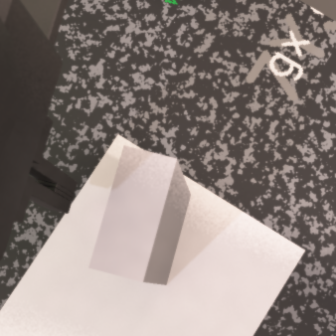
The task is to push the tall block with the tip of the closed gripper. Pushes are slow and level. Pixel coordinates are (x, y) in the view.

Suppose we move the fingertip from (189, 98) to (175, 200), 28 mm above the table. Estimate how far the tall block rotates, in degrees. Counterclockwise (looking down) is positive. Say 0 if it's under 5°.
-7
